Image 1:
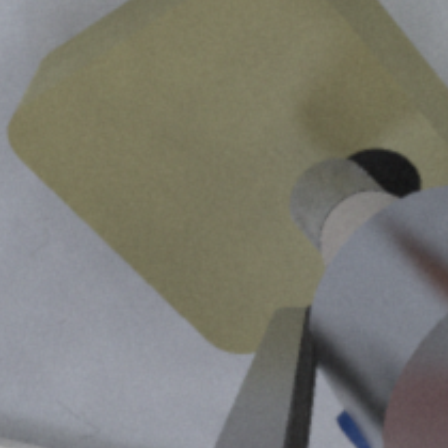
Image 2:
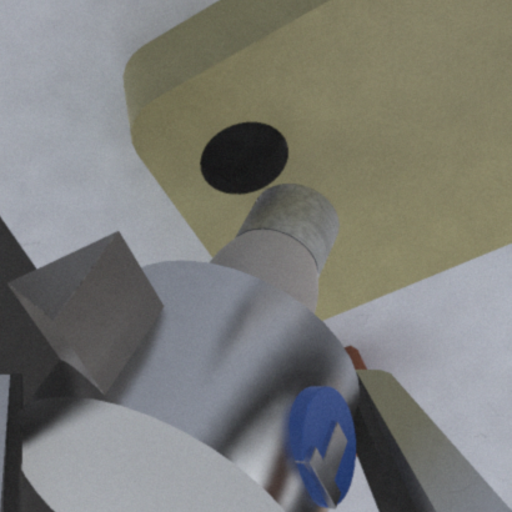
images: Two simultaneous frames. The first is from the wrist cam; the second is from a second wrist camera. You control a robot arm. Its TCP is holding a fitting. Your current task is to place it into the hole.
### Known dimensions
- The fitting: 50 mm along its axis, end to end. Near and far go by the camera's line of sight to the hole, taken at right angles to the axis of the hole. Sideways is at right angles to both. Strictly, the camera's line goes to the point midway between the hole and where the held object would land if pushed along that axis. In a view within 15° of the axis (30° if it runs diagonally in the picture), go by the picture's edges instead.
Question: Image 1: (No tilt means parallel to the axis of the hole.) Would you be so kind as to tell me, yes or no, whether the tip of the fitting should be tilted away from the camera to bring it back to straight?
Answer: No
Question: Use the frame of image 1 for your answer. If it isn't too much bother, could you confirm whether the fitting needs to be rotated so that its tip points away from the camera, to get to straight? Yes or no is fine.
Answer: No
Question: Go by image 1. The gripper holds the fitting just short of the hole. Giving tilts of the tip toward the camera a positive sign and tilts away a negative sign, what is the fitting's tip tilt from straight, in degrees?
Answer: -9°
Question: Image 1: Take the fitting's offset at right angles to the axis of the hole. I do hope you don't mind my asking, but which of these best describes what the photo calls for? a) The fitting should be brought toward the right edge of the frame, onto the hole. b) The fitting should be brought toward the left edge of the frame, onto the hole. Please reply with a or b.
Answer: a
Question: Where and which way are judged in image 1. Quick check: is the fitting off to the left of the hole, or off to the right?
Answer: It's off to the left.
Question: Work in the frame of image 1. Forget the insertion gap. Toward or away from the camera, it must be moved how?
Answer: Away from the camera
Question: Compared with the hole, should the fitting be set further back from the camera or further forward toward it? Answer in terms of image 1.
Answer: Further back
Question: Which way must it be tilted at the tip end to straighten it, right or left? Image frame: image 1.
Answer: right
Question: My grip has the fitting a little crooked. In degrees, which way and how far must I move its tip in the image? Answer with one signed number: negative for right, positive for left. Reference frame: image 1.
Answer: -29°
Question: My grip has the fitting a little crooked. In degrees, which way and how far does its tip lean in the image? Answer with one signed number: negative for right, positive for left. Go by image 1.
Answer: 29°
